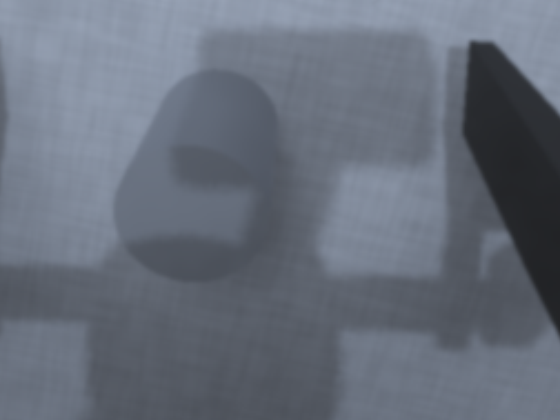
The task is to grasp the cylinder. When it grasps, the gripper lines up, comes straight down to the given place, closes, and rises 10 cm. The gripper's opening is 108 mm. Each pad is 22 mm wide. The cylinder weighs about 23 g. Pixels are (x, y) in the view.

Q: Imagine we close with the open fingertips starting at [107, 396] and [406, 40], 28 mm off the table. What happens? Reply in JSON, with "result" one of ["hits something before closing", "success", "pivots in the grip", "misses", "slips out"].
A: {"result": "success"}
